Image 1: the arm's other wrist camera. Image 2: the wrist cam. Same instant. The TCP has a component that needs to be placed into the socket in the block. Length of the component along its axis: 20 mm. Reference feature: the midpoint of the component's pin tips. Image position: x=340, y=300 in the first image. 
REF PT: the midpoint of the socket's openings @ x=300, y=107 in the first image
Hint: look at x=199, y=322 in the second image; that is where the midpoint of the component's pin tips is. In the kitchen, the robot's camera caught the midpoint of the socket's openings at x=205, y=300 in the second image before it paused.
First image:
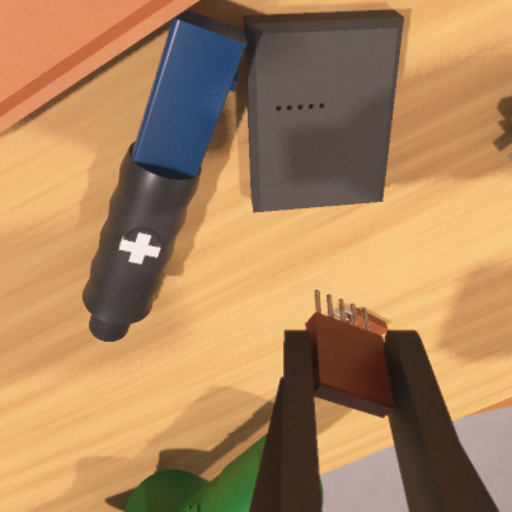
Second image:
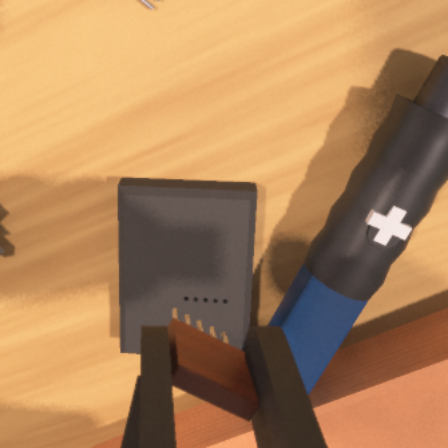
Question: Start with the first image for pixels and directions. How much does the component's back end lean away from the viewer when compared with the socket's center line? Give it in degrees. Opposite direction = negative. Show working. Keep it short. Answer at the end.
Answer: Leading end at x=340, y=300
20 mm back along its center line: x=352, y=401
If it were straight, that would be at x=371, y=395
The difference has a component of 1.1 px away from the viewer
At about 3.98 px/mm, that's 1.1 / 3.98 = 0.3 mm
Its back end leans asin(0.3 / 20) = 1° that way, so its leading end points toward the viewer
=> 1
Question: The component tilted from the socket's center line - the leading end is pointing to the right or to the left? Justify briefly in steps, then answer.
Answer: Leading end at x=340, y=300
20 mm back along its center line: x=352, y=401
If it were straight, that would be at x=371, y=395
The difference has a component of 19.4 px to the left
At about 6.54 px/mm, that's 19.4 / 6.54 = 3.0 mm
Its back end leans asin(3.0 / 20) = 9° that way, so its leading end points to the right
=> Right
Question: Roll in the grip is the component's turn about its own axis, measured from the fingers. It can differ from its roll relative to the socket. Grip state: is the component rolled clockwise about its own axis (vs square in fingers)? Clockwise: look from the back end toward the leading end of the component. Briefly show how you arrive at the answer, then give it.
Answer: Across its leading end, its midline runs from x=314, y=290 to x=366, y=309
Square in the fingers, that would run from x=310, y=300 to x=370, y=300
So it's rolled about 28° clockwise
=> Yes
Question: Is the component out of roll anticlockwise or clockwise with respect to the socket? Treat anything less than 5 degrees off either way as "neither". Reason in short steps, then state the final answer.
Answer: Across its leading end, its midline runs from x=314, y=290 to x=366, y=309
Matched to the socket, that would run from x=310, y=300 to x=370, y=300
So it's rolled about 28° clockwise
=> Clockwise
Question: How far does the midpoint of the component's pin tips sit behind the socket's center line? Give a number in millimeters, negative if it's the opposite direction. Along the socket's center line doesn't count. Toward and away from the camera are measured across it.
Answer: 19.4
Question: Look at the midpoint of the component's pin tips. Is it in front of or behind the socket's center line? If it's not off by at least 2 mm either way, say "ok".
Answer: Behind
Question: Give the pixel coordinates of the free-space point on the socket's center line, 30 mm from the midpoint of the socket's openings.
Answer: x=327, y=174
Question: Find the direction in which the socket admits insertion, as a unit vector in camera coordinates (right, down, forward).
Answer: [-0.14, -0.51, 0.85]
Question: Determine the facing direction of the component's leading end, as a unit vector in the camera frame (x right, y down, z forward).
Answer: [0.00, -0.57, 0.82]
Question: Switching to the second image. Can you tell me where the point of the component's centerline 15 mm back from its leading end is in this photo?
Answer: x=209, y=372
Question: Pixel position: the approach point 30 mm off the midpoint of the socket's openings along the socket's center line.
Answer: x=202, y=375
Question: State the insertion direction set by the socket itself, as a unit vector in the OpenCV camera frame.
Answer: [0.14, -0.28, 0.95]
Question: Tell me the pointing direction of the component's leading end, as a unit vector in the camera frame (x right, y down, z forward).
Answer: [0.00, -0.22, 0.98]
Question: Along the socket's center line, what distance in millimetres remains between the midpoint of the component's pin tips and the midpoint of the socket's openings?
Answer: 41.9 mm
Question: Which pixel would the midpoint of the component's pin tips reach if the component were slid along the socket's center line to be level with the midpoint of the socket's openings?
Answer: x=204, y=229
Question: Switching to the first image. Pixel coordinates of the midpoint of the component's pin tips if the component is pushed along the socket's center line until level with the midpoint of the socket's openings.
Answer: x=302, y=180
